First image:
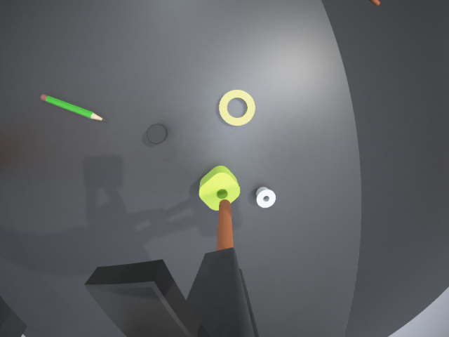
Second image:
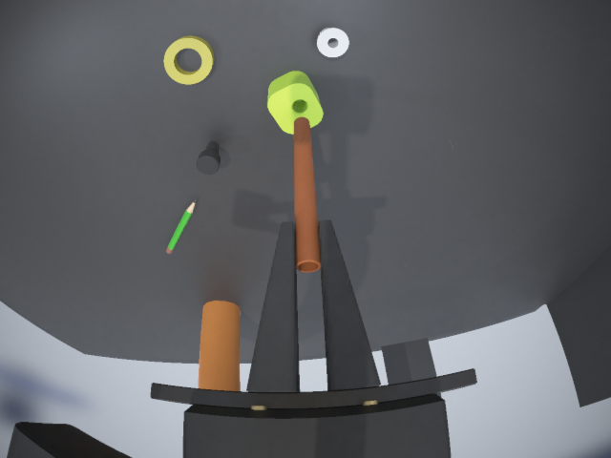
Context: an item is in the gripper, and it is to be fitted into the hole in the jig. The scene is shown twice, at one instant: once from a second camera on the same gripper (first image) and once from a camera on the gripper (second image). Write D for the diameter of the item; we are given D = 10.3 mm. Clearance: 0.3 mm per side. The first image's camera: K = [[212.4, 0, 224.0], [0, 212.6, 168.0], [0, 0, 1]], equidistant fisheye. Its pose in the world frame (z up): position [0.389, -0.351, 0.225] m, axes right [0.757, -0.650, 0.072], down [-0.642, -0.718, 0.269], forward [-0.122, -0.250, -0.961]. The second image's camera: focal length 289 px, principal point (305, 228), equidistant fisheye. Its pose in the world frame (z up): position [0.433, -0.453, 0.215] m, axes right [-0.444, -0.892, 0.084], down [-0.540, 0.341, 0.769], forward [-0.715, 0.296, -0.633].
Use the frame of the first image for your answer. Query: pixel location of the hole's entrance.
(222, 194)
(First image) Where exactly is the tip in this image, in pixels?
(224, 204)
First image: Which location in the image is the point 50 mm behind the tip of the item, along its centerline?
(224, 233)
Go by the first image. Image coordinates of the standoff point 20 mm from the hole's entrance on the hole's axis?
(223, 202)
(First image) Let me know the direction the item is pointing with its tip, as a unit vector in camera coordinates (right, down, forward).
[0.00, -0.24, 0.97]
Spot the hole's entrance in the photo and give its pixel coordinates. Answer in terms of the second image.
(300, 107)
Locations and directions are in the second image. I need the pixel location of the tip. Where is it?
(301, 123)
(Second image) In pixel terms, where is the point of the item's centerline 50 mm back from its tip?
(304, 177)
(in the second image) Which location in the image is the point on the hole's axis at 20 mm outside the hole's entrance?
(302, 120)
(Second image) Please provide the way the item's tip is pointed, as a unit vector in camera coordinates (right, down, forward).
[-0.03, -0.81, 0.59]
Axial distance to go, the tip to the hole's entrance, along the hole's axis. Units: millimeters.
25.8 mm
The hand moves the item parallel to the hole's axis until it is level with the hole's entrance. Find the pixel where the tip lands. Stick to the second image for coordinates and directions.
(299, 106)
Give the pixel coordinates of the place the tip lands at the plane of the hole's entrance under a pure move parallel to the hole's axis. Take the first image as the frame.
(222, 193)
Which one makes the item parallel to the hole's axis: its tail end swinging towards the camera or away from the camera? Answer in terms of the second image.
towards
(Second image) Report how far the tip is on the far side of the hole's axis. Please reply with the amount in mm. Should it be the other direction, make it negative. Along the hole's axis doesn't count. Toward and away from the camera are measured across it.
-1.0
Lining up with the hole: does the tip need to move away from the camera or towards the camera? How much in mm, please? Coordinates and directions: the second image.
away, 1.0 mm
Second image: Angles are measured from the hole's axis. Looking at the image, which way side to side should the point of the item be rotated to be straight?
Left
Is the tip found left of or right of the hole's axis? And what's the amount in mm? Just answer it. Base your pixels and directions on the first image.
right, 0.8 mm
